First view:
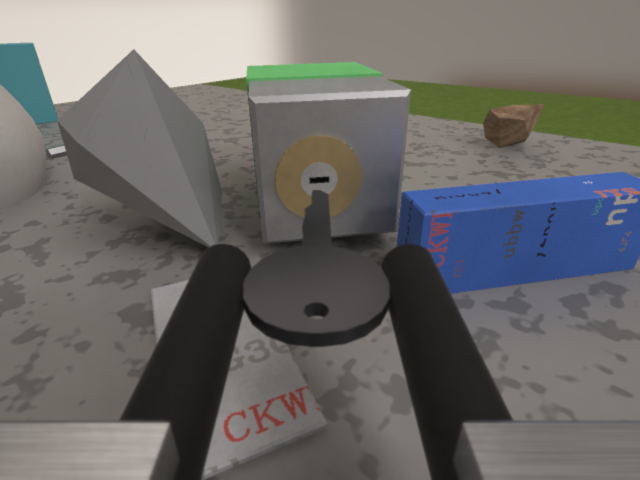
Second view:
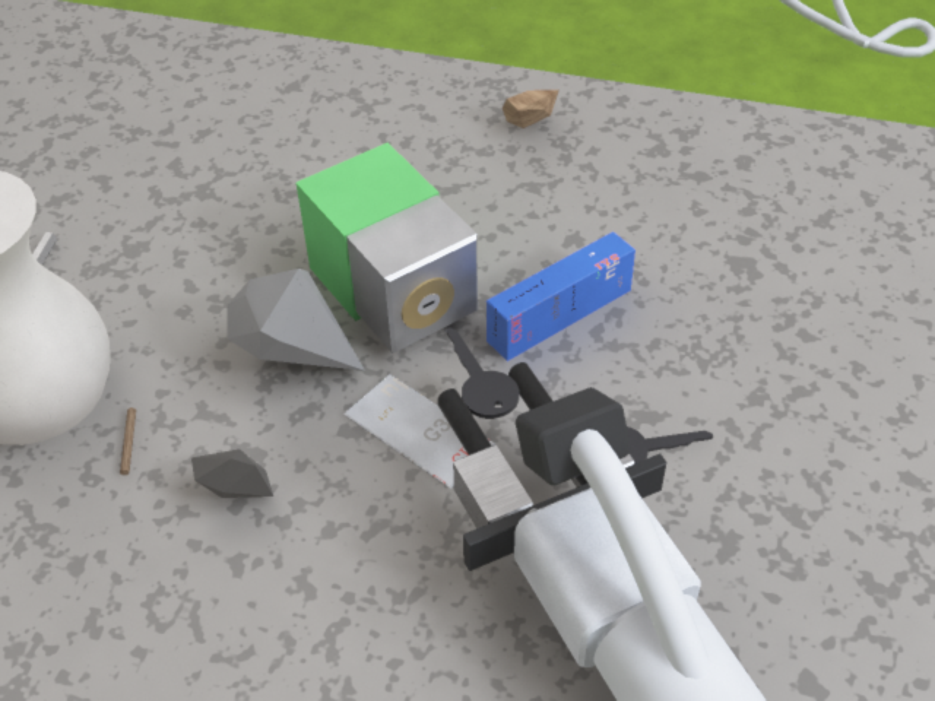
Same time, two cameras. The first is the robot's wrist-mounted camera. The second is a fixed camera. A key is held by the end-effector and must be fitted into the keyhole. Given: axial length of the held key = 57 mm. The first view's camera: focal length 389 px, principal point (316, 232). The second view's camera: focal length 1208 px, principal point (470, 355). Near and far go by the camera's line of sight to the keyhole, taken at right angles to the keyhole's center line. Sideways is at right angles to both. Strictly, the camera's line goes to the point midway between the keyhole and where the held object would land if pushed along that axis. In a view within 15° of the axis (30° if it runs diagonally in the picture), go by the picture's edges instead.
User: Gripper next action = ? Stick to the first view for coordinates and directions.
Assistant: Swing the key's rear end 8 degrees right and 3 degrees farther from the camera, pivoting on its leading end. Shift the key 2.3 mm right and 6.5 mm farther from the camera. Then slide it straight in.
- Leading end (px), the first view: (316, 192)
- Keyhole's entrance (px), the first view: (319, 180)
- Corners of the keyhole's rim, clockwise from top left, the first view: (309, 177), (329, 176), (329, 182), (309, 183)
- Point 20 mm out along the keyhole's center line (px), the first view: (329, 204)
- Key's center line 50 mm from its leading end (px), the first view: (316, 311)
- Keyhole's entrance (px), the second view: (428, 304)
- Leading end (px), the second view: (447, 329)
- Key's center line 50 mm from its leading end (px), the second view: (496, 403)
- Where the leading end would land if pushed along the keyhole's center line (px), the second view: (420, 300)
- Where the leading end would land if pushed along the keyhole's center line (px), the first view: (306, 165)
